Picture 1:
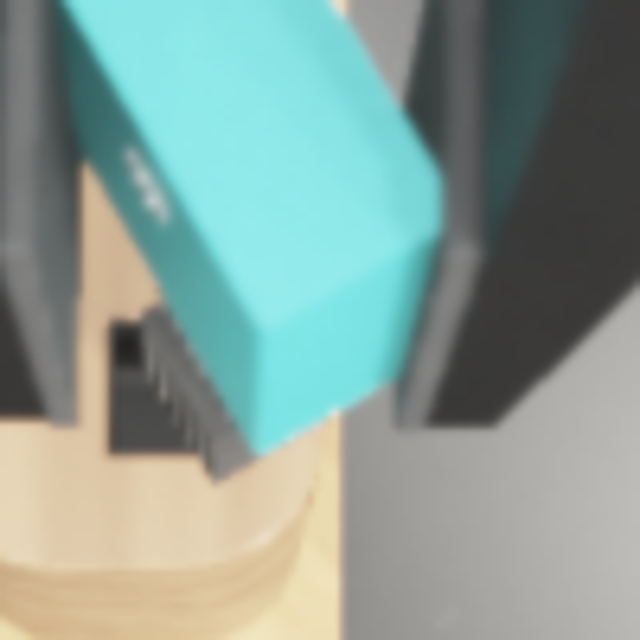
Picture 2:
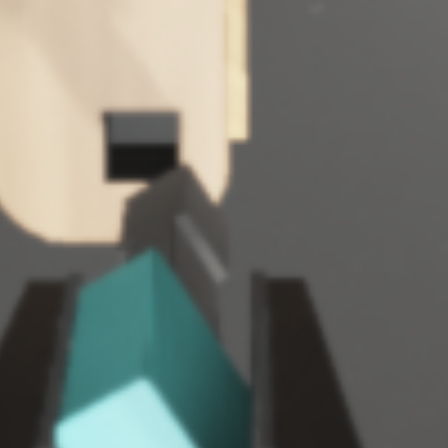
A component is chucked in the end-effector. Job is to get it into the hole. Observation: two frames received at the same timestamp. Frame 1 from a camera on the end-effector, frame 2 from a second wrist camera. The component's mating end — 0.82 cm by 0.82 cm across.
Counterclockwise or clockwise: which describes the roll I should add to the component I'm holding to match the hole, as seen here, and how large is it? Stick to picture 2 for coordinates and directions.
Clockwise, 31°.

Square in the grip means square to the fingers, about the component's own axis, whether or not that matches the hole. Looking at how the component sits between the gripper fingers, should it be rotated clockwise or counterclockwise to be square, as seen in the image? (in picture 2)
Clockwise

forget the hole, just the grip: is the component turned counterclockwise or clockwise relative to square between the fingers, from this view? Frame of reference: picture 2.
counterclockwise

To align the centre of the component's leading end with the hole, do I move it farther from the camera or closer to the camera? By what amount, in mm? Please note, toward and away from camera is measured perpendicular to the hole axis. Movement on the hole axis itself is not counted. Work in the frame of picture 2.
3 mm closer

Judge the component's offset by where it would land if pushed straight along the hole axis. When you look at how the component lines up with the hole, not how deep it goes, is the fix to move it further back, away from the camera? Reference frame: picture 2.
No

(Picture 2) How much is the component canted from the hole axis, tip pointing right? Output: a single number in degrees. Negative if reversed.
1

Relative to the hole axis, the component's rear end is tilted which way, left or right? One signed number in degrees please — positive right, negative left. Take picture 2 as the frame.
-1

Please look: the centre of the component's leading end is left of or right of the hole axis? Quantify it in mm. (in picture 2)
4 mm right

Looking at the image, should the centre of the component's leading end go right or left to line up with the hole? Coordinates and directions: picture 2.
left
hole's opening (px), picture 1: (175, 388)
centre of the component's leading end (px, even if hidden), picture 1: (238, 400)
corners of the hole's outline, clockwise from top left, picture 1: (110, 321), (242, 323), (240, 454), (109, 452)
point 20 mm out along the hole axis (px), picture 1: (173, 310)
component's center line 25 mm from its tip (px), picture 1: (239, 295)
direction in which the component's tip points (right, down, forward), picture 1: [0.01, 0.01, 1.00]
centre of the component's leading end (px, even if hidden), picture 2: (176, 204)
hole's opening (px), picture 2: (142, 147)
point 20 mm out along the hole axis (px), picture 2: (137, 216)
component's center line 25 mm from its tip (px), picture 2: (170, 305)
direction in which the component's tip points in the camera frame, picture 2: [0.02, -0.26, 0.97]
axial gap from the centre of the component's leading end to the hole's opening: 10 mm
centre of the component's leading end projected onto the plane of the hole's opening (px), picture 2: (176, 170)
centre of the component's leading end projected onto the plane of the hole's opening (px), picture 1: (235, 434)

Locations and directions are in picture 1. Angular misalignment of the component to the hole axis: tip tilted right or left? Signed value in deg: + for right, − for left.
1

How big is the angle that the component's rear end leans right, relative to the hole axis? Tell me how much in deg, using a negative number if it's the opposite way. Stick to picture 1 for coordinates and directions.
-1
